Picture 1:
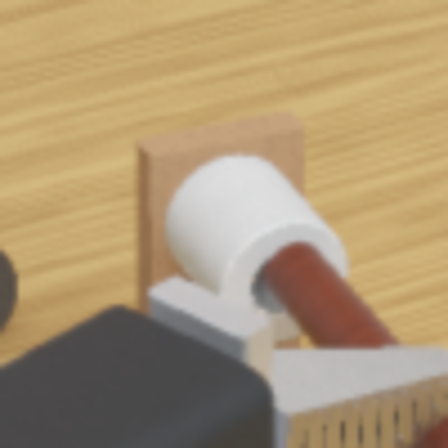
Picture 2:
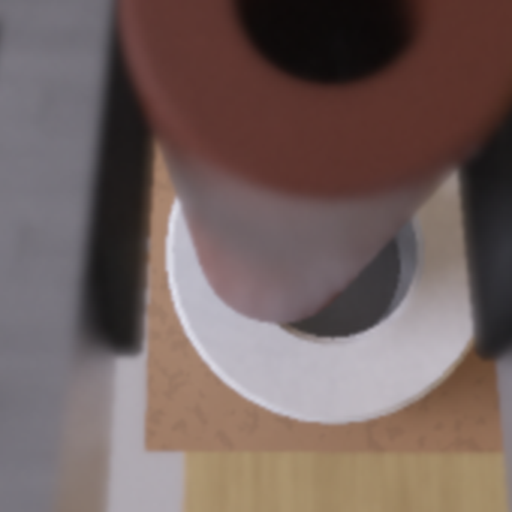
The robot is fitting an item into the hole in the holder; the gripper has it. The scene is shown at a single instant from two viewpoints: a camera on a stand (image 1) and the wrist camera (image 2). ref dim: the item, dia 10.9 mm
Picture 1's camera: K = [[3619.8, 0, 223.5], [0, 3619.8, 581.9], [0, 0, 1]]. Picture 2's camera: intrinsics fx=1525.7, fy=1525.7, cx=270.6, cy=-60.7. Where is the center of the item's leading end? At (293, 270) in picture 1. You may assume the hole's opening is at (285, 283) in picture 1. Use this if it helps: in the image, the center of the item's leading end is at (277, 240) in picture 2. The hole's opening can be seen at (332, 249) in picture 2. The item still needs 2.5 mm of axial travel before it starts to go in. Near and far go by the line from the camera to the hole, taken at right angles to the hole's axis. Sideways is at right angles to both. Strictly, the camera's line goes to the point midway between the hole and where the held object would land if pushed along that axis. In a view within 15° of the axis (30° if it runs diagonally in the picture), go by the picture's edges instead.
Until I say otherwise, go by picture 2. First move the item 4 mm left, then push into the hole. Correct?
Not yet. That move goes the wrong way. Shift the item 4 mm right. Then guide it straight in.

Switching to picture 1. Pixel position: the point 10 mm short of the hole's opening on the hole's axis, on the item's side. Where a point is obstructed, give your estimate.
(309, 312)

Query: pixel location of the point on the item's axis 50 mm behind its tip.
(425, 424)

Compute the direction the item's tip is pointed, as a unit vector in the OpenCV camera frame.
[-0.39, -0.54, 0.75]

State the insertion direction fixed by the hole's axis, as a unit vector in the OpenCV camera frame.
[-0.39, -0.54, 0.75]

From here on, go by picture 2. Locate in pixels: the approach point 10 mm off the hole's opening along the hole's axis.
(341, 234)

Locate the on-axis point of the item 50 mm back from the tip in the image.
(306, 101)

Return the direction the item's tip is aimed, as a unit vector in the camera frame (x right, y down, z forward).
[-0.02, 0.29, 0.96]

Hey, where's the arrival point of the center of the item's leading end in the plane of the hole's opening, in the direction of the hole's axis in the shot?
(276, 244)

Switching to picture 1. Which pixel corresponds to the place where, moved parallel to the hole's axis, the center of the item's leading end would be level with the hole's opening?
(287, 262)

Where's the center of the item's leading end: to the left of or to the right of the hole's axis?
Right

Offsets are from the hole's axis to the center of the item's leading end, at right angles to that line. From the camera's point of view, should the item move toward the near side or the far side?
Toward the far side.

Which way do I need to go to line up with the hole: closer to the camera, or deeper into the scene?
Deeper into the scene.
